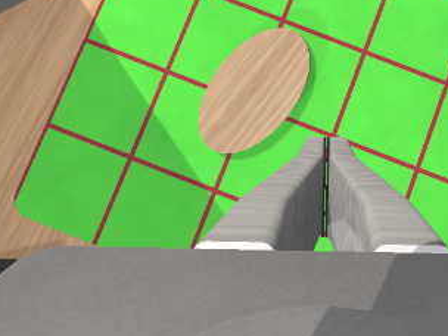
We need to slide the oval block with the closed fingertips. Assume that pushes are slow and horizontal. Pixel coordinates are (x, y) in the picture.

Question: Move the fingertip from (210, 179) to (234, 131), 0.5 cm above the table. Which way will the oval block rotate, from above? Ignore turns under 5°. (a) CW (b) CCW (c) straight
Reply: c
